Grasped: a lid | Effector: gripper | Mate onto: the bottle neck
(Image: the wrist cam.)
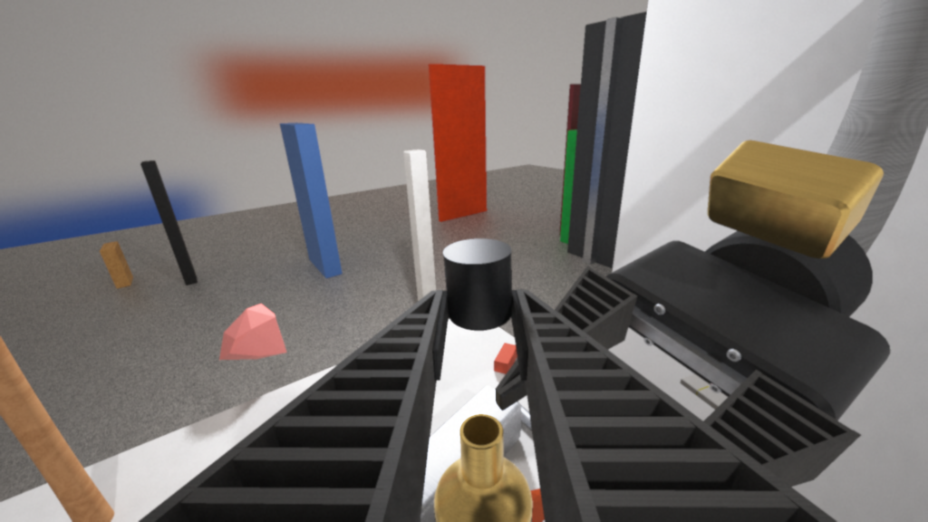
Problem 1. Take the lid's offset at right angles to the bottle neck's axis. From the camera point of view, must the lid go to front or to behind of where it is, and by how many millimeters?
To front, 14 mm
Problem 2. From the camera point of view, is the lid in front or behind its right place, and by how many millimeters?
Behind, 14 mm
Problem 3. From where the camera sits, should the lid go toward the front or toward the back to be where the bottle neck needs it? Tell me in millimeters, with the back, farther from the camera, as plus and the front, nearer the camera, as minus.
-14 mm
